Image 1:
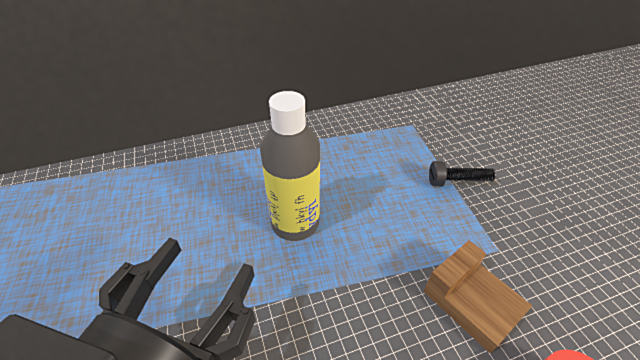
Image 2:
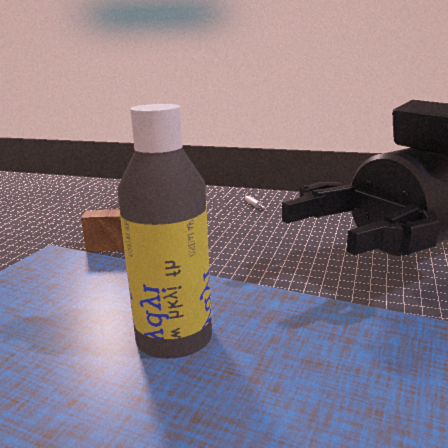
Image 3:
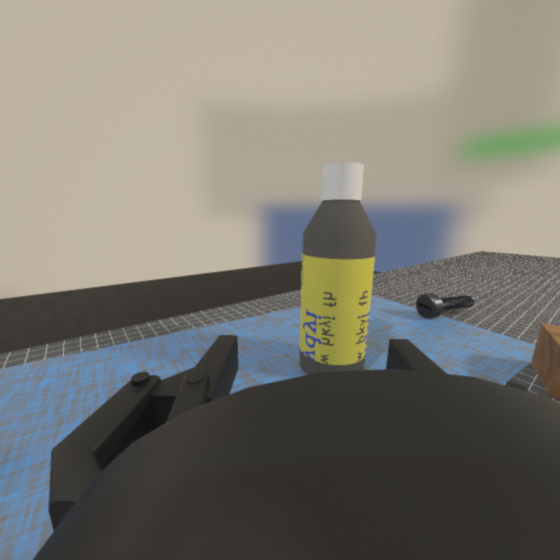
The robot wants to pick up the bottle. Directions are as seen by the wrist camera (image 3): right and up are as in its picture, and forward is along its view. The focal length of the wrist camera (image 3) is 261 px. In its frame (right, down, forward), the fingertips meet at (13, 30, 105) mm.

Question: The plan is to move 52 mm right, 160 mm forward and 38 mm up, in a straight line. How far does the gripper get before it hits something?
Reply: About 115 mm
